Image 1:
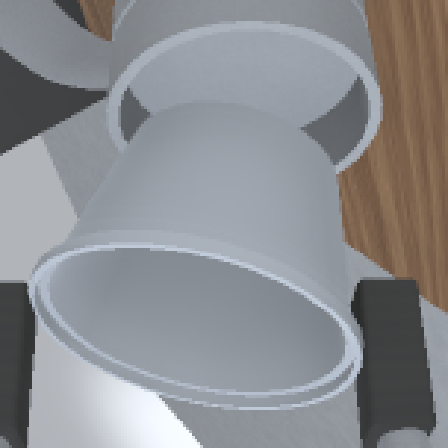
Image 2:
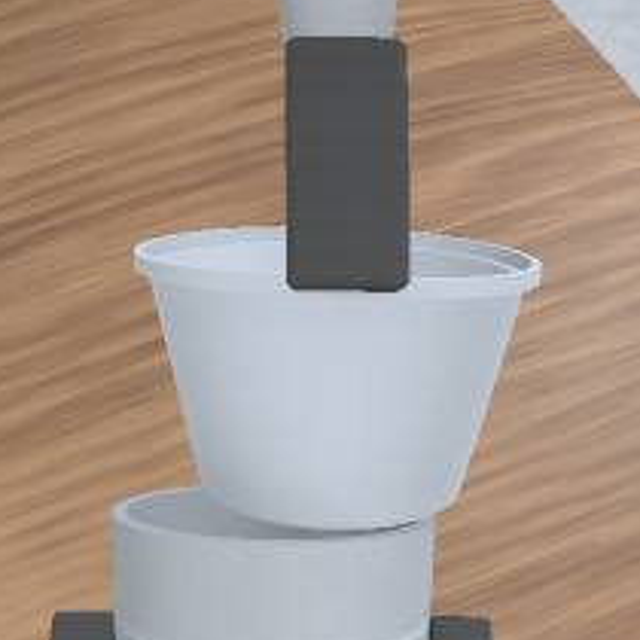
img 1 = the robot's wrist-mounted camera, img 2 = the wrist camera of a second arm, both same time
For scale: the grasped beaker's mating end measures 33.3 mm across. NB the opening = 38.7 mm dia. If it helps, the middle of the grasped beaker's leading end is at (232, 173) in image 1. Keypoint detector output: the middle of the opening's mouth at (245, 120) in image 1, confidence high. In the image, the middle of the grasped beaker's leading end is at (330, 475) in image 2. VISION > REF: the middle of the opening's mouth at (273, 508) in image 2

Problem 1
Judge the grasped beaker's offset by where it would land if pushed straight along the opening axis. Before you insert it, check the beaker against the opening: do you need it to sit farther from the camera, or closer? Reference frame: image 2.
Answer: Farther

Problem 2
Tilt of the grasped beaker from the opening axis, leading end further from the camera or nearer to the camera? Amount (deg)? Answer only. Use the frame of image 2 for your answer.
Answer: 13° further

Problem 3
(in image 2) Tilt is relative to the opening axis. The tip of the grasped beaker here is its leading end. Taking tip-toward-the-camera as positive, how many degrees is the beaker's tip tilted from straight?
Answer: -13 degrees

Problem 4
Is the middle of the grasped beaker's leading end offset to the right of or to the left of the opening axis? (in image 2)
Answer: Right

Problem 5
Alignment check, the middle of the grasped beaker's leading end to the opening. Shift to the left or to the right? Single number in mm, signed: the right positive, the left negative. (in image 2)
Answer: -7.3
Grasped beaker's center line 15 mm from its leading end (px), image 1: (212, 252)
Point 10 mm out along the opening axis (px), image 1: (247, 172)
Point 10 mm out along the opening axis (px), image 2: (274, 432)
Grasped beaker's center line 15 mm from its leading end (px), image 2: (334, 362)
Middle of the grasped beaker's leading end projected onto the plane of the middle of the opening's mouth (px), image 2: (329, 512)
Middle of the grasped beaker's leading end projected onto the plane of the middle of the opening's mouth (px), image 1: (231, 149)

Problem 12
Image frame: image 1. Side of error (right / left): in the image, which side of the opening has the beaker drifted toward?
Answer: Left

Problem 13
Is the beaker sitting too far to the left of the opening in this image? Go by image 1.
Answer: Yes
